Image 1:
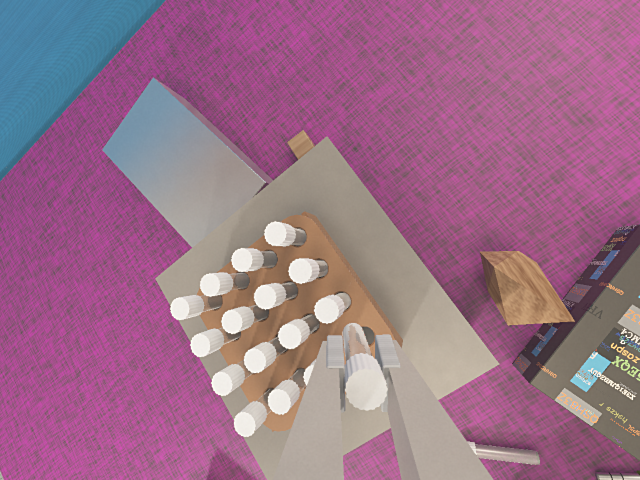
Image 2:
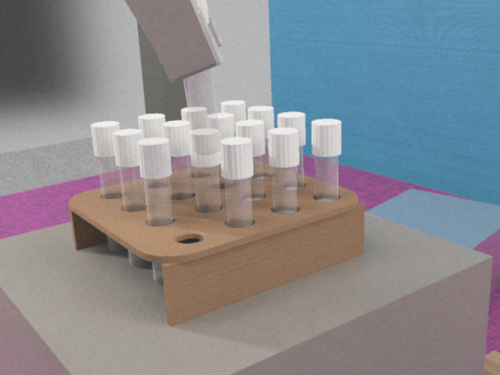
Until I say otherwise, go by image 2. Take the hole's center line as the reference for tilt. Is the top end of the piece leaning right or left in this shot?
Left.
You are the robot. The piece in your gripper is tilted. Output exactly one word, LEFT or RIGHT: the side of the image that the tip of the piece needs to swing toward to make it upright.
LEFT
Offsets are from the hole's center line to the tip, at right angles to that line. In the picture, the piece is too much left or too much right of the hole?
Too much right
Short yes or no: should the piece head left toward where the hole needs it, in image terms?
Yes
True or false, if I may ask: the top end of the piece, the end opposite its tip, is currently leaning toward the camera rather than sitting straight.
True
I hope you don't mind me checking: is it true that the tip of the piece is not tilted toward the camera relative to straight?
Yes
